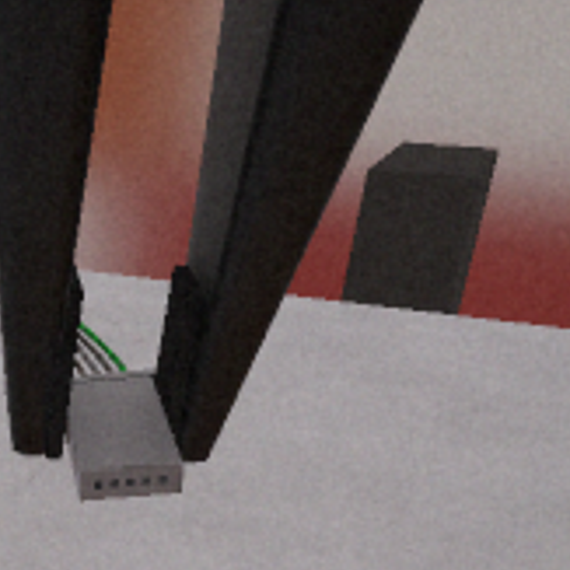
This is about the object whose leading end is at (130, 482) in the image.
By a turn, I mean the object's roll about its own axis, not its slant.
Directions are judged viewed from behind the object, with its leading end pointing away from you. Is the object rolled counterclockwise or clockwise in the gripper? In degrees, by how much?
clockwise, 8°
